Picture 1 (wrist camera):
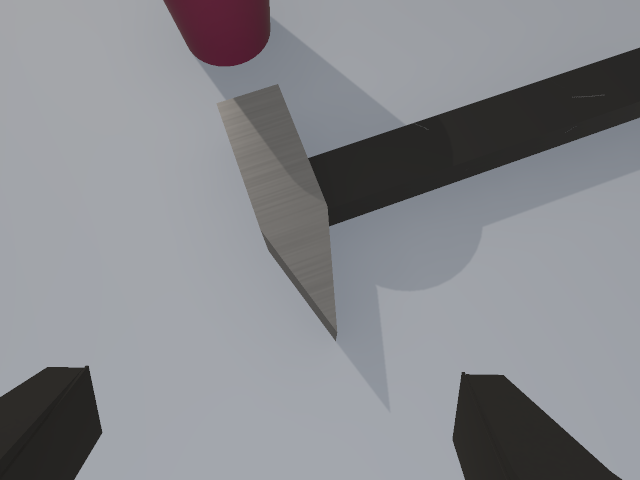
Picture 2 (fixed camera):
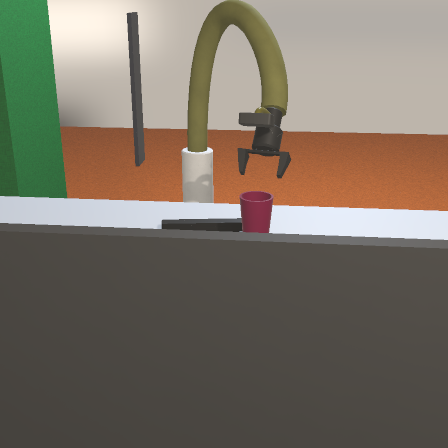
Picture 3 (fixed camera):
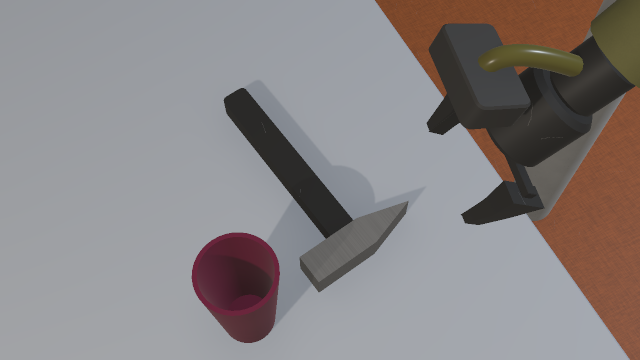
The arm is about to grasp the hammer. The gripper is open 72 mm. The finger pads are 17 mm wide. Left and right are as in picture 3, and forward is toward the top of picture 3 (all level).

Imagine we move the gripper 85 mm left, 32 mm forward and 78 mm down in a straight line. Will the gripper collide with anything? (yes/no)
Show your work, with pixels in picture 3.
Path of the gripper's tip: (451, 173) to (336, 182)
Height above the table: 90 mm to 12 mm
After 90 mm, a finger hits the hammer at (381, 219).
Answer: yes
